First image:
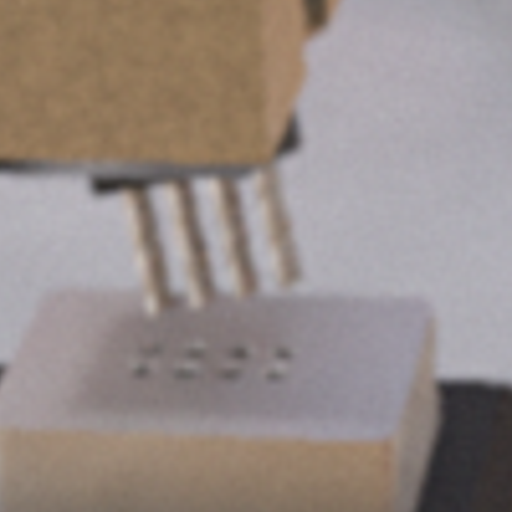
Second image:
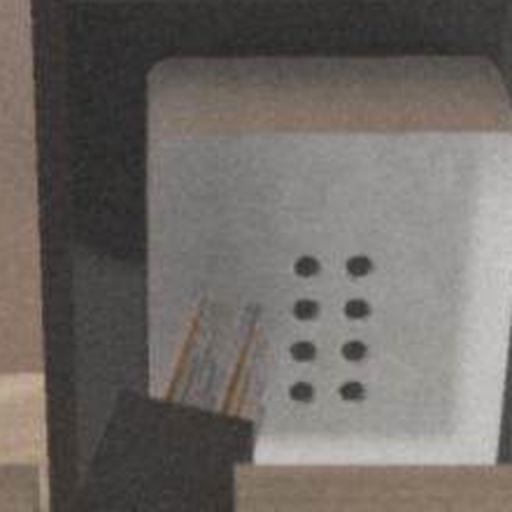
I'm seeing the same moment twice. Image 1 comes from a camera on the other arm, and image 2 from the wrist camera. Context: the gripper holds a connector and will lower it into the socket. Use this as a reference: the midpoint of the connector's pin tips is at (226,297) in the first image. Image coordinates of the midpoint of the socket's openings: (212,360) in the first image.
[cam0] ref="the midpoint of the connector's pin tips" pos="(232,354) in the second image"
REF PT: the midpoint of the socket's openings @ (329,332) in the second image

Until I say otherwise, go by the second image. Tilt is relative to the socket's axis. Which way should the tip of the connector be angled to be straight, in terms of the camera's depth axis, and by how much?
Away from the camera, 11°
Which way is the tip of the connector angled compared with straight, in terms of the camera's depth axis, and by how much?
Toward the camera, 11°
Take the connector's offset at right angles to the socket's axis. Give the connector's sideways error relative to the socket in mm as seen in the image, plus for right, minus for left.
-4.8 mm
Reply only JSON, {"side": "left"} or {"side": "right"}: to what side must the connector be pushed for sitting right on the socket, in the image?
{"side": "right"}
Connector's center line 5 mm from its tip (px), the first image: (207,212)
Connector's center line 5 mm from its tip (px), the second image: (204,437)
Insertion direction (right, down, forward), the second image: [-0.01, -0.43, 0.90]
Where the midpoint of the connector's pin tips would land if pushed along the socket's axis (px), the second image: (230,333)
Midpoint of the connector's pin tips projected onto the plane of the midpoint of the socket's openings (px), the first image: (227,322)
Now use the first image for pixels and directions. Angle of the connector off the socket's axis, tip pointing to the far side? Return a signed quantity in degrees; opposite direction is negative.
-20
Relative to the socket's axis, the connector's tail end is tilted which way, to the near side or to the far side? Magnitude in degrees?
Far side, 20°
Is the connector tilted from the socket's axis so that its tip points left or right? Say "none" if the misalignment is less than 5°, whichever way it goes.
Right
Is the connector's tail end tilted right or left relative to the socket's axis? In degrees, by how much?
Left, 9°
